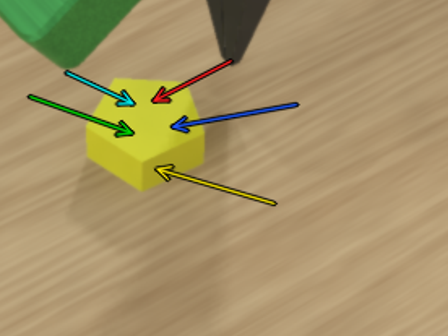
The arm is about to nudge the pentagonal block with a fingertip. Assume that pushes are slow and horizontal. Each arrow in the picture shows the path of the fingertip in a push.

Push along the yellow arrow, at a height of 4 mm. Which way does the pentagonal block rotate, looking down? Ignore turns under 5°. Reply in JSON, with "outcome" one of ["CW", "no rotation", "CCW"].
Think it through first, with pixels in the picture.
The push goes from [274, 203] to [157, 169].
In the picture, it goes mostly left.
The center of mass is at [146, 131]. Projected to the push's height, it's at [146, 137].
The push's line passes below the center of mass.
Pushing left, below the center of mass, turns it clockwise.
Answer: {"outcome": "CW"}
